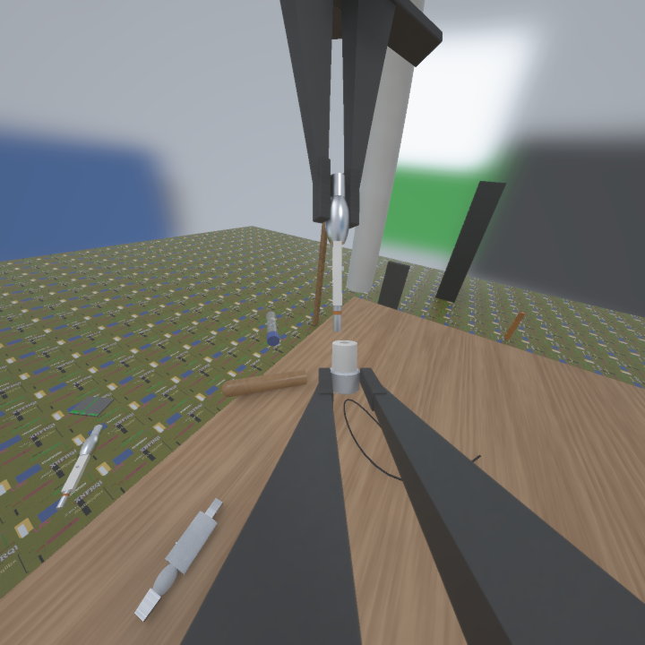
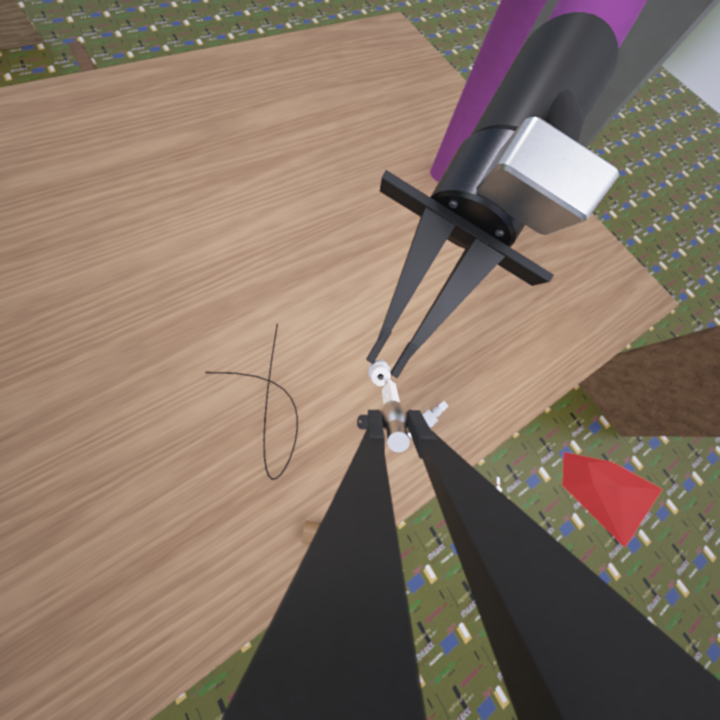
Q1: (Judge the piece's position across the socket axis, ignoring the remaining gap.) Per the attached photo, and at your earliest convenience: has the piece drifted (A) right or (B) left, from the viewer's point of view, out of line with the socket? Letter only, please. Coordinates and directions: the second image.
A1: A
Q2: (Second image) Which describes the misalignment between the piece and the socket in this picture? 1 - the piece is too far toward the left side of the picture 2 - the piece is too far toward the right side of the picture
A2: 2
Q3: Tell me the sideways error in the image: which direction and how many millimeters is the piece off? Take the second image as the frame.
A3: Right, 4 mm
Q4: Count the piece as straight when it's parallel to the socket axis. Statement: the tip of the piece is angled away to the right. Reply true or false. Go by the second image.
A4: true
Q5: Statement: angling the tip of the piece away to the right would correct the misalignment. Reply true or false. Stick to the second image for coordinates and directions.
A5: false
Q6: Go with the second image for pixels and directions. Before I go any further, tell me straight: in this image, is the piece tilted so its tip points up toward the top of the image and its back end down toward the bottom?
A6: Yes
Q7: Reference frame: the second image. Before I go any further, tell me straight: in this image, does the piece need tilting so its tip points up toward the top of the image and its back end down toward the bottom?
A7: No
